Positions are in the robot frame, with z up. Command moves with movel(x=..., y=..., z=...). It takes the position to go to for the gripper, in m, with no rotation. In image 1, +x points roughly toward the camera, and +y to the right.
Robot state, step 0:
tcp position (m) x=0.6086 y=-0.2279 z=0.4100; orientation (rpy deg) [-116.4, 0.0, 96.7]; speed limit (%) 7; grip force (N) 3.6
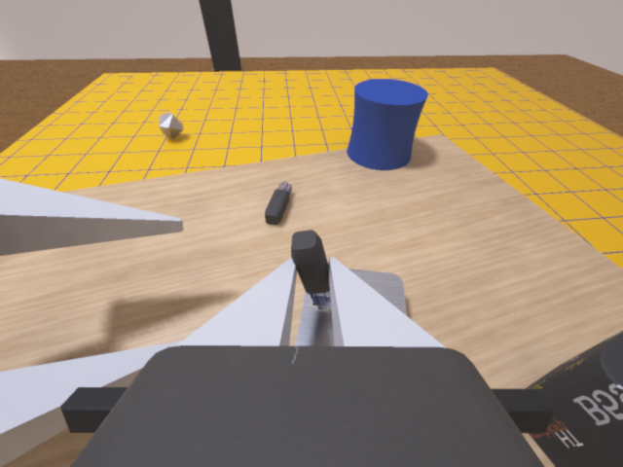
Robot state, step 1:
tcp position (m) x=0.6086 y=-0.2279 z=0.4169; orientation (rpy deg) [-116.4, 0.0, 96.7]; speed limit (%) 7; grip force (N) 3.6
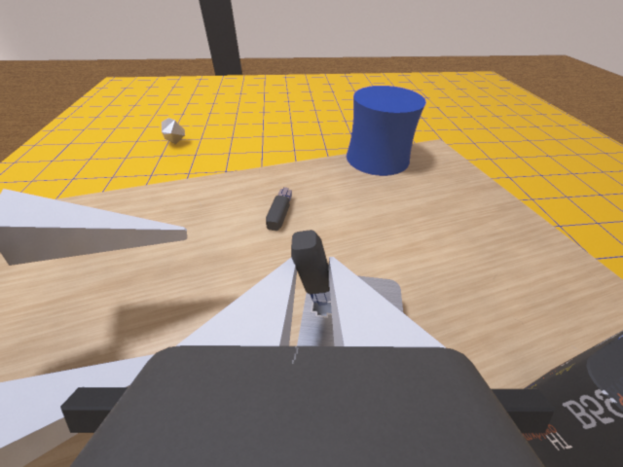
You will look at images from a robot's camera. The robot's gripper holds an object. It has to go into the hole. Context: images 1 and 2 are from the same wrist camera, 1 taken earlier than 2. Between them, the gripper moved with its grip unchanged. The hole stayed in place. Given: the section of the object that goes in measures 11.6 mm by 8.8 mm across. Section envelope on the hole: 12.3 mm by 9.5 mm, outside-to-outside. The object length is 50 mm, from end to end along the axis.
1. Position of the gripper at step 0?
x=0.6086 y=-0.2279 z=0.4100
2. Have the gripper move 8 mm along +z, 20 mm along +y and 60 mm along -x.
movel(x=0.5486, y=-0.2079, z=0.4249)
